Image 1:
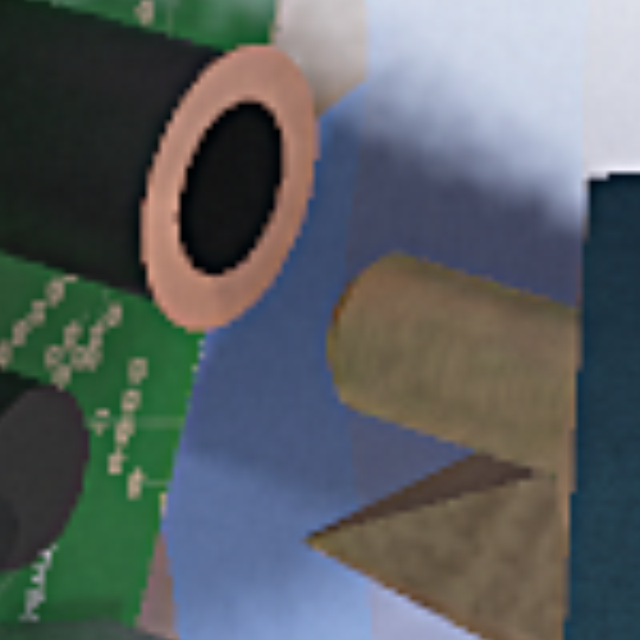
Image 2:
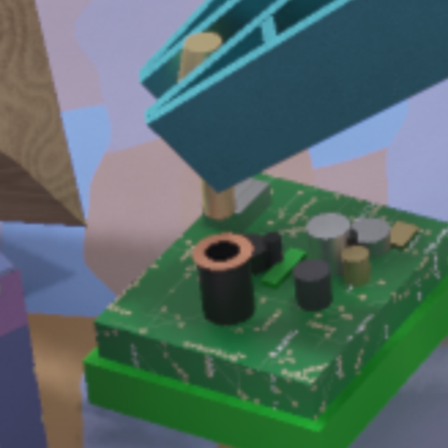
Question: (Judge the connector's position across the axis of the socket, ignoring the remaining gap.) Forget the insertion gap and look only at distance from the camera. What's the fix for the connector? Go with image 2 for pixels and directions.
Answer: Move it toward the camera.
